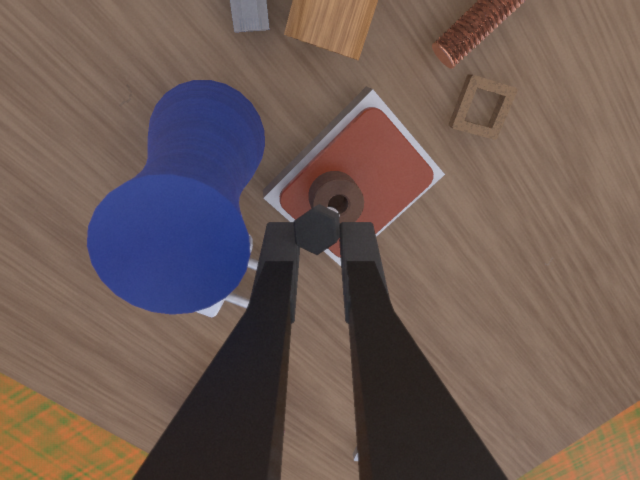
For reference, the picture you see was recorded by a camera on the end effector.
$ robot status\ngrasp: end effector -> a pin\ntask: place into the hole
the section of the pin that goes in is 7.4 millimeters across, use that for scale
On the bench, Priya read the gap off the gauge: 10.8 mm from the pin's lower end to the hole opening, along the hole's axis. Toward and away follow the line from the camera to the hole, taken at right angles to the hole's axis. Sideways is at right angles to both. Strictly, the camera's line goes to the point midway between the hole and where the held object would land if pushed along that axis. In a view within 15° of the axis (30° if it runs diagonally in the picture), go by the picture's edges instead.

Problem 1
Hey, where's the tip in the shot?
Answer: (329, 217)

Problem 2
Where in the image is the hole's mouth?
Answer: (338, 205)

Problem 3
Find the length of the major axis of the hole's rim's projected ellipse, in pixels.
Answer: 21 px

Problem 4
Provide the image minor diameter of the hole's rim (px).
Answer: 19 px

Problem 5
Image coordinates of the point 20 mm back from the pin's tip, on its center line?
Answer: (322, 224)

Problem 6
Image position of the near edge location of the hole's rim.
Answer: (334, 196)

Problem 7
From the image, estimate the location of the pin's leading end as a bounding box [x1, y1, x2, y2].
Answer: [318, 207, 339, 228]

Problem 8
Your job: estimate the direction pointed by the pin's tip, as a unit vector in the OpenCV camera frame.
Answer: [0.12, -0.15, 0.98]

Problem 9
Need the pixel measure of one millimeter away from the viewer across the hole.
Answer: 2.5

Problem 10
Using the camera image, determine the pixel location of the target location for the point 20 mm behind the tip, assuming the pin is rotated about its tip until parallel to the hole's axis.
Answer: (340, 243)

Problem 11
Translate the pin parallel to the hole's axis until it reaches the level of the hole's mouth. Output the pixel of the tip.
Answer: (324, 206)

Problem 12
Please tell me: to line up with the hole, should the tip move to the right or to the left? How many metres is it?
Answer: right, 0.0050 m

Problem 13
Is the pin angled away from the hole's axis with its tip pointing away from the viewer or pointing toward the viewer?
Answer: away

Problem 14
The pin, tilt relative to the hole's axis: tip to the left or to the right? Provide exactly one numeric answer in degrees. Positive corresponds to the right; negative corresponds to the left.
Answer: 7

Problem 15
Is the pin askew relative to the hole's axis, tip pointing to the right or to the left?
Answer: right

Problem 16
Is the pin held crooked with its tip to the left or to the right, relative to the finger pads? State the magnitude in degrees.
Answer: right, 7 degrees
